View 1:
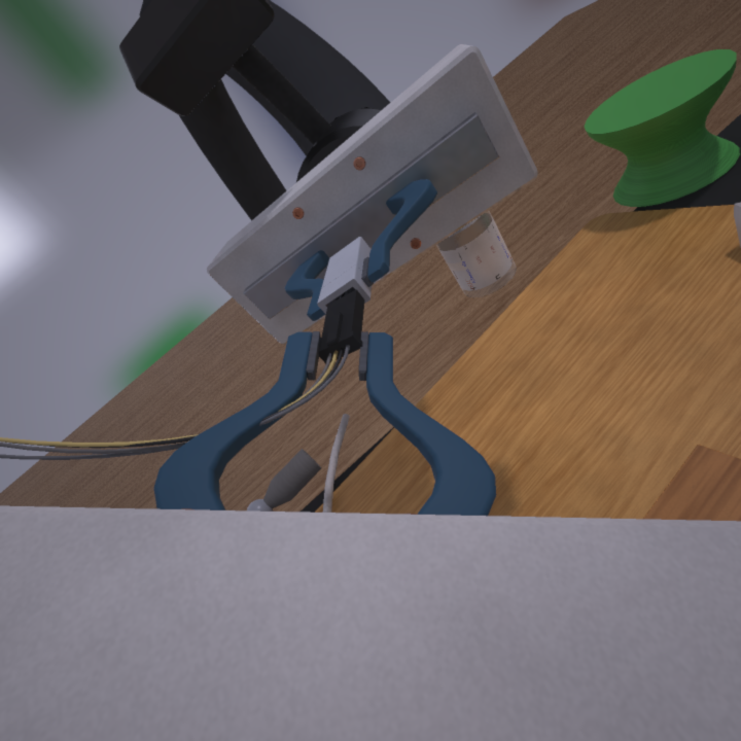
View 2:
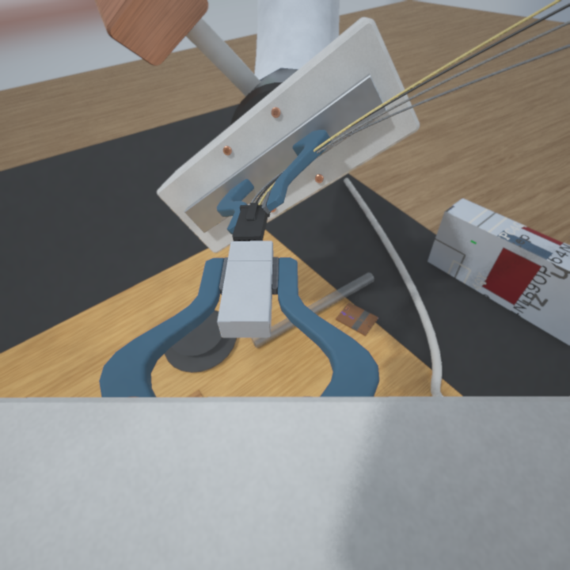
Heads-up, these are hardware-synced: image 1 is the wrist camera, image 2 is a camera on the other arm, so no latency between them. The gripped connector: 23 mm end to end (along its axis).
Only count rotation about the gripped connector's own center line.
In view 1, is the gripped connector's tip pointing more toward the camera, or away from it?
away

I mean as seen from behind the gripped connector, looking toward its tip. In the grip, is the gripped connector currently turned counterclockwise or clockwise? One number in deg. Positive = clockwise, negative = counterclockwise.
-32
